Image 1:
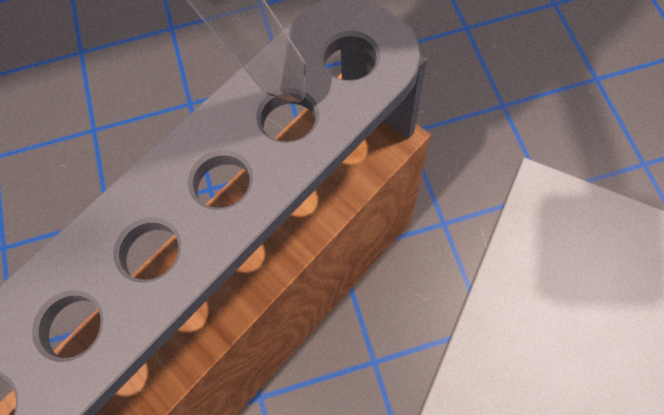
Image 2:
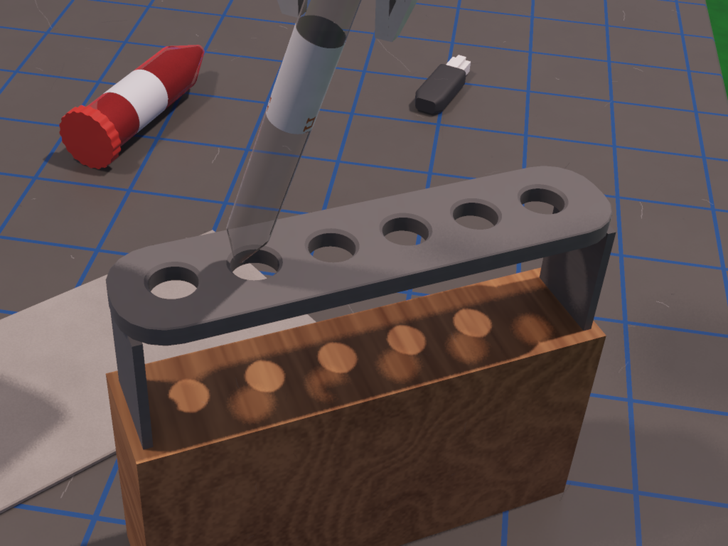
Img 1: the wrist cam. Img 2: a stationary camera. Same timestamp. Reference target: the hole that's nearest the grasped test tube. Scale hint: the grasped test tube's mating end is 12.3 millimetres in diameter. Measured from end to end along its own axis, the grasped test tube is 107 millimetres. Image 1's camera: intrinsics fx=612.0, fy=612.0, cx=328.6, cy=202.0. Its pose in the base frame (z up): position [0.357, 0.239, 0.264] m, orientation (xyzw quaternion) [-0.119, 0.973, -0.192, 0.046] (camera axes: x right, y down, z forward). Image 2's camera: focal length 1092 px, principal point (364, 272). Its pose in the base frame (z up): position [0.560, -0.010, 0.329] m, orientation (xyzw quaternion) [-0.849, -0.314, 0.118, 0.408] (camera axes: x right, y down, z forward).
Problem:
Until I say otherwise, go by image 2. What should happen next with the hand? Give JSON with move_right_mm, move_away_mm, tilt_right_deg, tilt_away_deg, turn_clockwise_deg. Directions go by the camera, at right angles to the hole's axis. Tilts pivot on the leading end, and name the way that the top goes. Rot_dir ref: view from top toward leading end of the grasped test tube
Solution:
{"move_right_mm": 4.5, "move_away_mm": 1.6, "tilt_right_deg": -15, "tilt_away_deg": 7, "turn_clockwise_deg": 0}
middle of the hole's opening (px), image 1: (287, 115)
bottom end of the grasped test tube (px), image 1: (299, 96)
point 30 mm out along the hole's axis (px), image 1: (272, 40)
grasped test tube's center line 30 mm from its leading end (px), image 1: (246, 25)
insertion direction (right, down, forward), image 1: [0.04, 0.38, 0.92]
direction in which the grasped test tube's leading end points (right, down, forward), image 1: [0.33, 0.34, 0.88]
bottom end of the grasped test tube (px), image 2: (238, 258)
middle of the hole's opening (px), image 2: (254, 262)
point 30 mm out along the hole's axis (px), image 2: (253, 175)
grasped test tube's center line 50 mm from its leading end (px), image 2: (286, 125)
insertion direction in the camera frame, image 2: [-0.06, 0.77, 0.64]
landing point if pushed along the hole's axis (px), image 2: (238, 265)
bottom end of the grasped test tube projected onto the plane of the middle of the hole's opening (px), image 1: (300, 102)
